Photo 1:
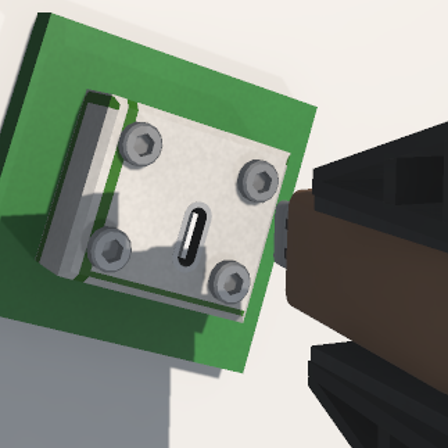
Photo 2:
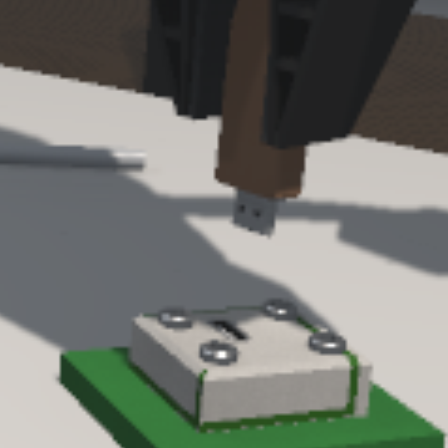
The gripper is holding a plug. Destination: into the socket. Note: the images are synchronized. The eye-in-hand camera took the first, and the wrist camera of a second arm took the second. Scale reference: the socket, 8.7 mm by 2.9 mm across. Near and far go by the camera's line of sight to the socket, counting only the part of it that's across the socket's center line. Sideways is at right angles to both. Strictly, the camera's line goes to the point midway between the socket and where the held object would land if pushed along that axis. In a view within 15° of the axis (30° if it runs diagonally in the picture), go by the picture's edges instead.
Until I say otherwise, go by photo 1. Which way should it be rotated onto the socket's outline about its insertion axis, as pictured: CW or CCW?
CW

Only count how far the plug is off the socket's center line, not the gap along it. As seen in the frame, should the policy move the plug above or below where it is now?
Below

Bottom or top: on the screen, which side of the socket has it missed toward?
top

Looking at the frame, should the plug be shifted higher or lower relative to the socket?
Lower

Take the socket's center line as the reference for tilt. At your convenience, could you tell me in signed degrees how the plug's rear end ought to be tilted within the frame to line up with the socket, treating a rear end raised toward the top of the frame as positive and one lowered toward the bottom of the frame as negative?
+2°

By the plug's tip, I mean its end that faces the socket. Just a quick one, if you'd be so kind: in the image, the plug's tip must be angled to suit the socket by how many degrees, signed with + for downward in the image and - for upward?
+2°

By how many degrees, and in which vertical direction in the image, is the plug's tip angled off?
2° up

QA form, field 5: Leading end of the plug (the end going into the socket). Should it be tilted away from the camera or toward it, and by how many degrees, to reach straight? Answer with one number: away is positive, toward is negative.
-2°

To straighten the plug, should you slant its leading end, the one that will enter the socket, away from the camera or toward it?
toward
